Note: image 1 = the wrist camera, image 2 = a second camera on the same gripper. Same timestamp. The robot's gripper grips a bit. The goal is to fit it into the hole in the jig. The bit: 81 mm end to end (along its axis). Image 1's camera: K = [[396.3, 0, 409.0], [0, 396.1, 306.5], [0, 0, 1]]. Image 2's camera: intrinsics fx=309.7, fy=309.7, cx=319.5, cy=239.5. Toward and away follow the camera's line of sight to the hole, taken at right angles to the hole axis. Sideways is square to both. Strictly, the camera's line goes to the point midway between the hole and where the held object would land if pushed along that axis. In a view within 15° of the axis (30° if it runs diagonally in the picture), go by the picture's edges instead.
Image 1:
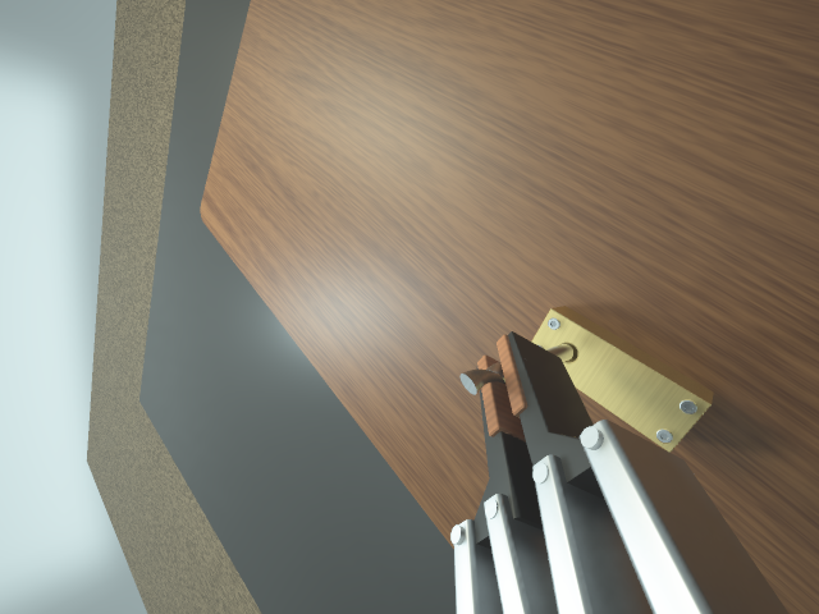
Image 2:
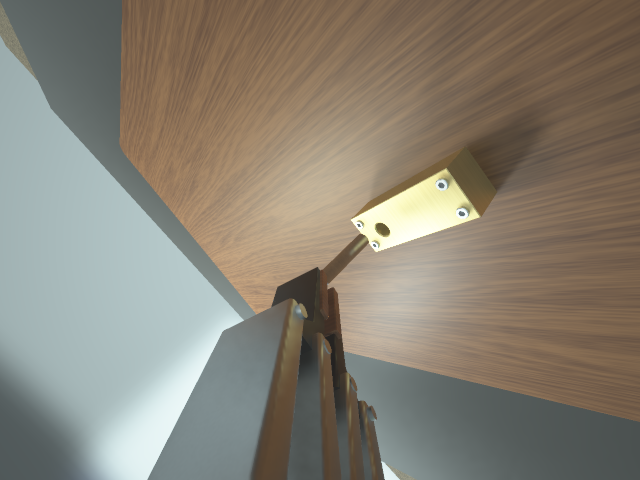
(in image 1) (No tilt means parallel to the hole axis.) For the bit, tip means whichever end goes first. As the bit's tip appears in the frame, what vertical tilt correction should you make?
Tip tilted up
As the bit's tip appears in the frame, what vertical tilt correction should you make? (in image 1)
Tip tilted up
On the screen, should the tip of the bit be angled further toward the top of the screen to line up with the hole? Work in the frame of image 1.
Yes
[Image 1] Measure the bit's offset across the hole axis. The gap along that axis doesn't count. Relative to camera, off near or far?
Near
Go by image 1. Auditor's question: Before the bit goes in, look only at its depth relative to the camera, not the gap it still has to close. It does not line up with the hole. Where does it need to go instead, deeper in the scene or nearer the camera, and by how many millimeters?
Deeper in the scene, 5.4 mm
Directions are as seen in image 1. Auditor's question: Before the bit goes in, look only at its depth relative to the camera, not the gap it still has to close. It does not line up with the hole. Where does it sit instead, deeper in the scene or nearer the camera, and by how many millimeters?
Nearer the camera, 5.4 mm
